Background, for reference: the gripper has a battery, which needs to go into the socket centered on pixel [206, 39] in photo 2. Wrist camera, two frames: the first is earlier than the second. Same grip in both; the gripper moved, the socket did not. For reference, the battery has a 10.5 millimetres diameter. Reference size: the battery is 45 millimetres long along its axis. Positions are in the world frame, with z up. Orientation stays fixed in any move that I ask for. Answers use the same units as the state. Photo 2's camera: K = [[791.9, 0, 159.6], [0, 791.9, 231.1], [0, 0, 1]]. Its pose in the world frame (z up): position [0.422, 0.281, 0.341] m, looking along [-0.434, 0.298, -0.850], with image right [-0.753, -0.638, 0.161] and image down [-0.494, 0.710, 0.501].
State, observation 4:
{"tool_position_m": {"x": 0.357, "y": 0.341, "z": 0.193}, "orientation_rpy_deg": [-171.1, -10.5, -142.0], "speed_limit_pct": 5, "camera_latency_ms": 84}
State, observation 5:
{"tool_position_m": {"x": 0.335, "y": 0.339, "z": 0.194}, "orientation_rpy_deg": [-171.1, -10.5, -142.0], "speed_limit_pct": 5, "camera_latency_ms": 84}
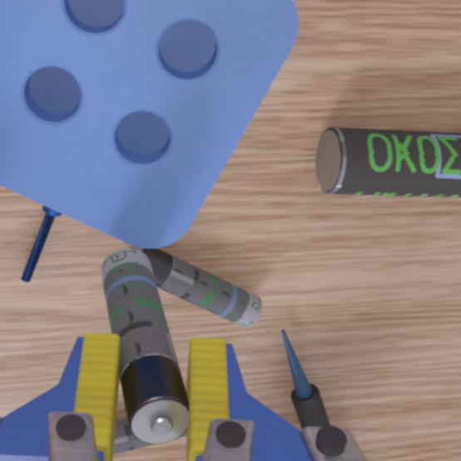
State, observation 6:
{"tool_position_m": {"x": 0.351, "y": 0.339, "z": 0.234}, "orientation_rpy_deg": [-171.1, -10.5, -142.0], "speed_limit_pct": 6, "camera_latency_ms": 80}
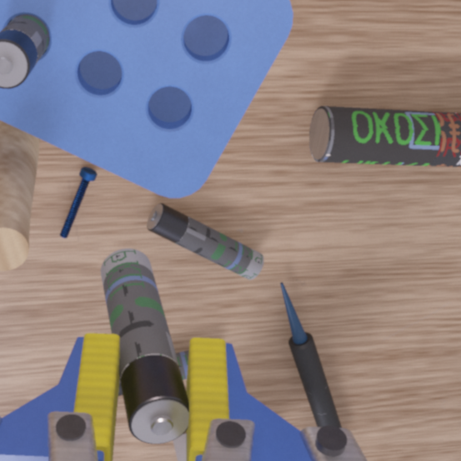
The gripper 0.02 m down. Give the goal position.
{"x": 0.351, "y": 0.339, "z": 0.214}
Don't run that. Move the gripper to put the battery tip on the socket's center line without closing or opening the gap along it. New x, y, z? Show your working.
Now at {"x": 0.351, "y": 0.339, "z": 0.234}
Move by {"x": 0.011, "y": -0.040, "z": 0.000}
x: 0.351 + 0.011 = 0.362
y: 0.339 - 0.040 = 0.299
z: 0.234 + 0.000 = 0.234
Final answer: {"x": 0.362, "y": 0.299, "z": 0.234}
